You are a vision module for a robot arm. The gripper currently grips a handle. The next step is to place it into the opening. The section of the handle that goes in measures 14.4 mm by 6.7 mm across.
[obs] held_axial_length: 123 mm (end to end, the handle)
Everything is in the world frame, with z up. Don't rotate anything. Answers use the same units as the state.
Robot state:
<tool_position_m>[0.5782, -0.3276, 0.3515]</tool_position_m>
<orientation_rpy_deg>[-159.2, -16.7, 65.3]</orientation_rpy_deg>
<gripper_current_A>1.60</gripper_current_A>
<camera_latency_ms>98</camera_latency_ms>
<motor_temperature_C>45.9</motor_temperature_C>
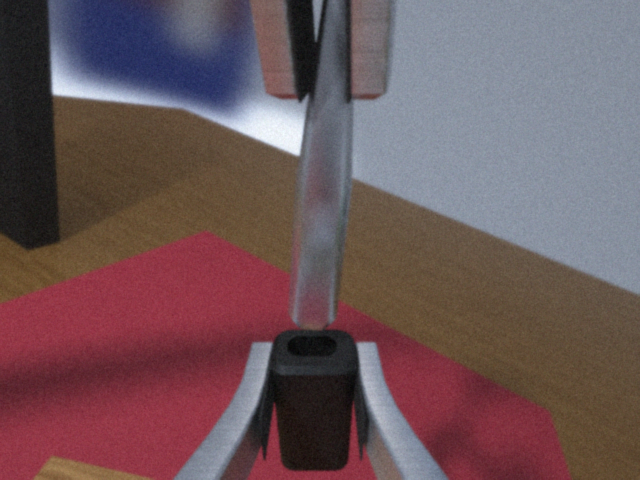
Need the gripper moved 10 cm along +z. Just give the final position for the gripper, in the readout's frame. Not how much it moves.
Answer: [0.5782, -0.3276, 0.4515]
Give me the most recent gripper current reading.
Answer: 1.60 A
